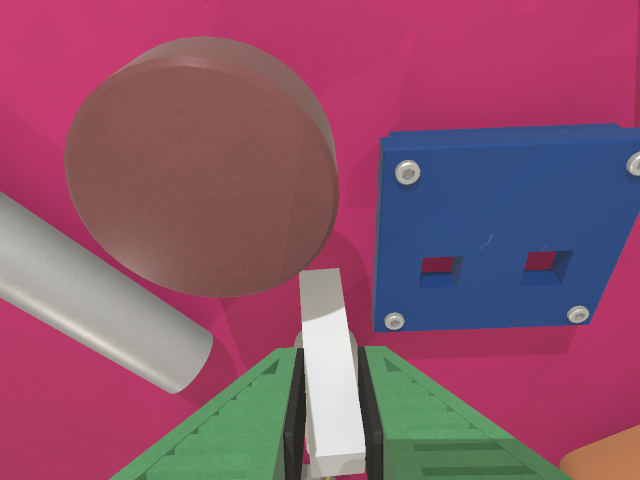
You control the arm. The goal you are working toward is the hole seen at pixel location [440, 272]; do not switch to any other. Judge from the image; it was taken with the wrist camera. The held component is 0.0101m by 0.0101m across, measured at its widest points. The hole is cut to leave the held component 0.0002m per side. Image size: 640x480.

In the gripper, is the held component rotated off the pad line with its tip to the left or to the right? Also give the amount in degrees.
4° left
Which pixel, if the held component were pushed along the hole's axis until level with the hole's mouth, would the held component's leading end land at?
(319, 275)
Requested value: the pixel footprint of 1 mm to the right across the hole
3.9
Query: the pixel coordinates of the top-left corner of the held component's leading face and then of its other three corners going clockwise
(298, 270), (339, 268), (338, 294), (300, 296)
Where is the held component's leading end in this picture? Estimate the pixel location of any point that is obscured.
(319, 282)
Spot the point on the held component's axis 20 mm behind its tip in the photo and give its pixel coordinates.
(326, 350)
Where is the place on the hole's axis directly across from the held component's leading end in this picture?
(443, 280)
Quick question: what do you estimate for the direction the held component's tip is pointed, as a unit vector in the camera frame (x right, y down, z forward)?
[-0.08, -0.68, 0.73]
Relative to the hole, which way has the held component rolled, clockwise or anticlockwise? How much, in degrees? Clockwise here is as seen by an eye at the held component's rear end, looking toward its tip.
0°
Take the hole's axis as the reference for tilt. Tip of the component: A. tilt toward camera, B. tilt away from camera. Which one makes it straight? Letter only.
B
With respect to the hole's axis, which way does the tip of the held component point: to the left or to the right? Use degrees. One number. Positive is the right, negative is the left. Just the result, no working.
-1
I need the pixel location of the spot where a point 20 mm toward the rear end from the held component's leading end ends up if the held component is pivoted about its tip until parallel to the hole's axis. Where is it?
(321, 342)
